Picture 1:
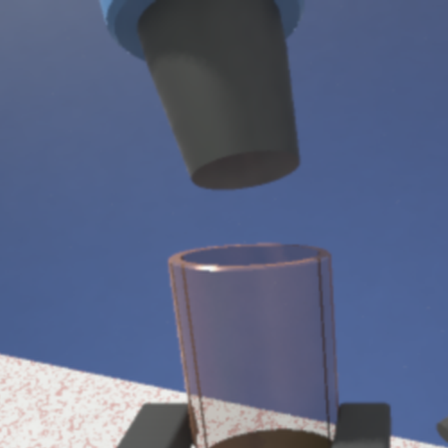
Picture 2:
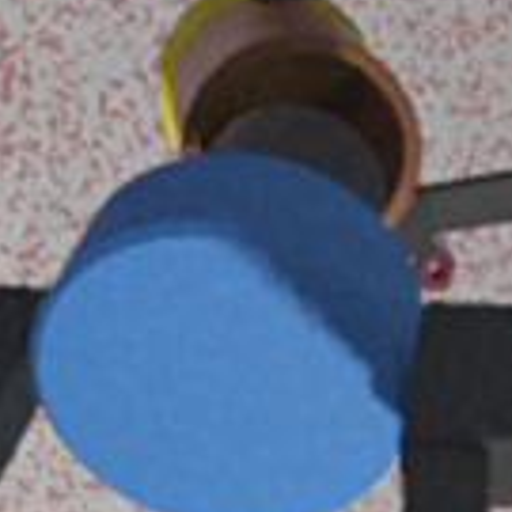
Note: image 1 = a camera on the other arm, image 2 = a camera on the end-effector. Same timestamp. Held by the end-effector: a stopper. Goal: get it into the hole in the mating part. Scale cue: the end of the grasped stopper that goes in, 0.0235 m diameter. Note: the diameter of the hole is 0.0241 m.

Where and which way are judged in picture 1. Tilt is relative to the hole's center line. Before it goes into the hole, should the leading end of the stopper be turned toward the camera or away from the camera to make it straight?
away

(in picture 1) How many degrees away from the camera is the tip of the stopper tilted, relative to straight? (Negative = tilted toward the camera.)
-20°

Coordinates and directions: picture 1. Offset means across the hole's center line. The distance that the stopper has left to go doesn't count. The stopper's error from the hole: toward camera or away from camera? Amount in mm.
Away from camera, 2.4 mm.

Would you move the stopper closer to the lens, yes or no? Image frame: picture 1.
Yes

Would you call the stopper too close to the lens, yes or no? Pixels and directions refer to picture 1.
No

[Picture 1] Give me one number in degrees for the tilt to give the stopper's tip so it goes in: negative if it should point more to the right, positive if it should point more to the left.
+9°

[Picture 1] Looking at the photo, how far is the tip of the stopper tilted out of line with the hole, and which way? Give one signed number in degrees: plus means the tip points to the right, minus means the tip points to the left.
9°
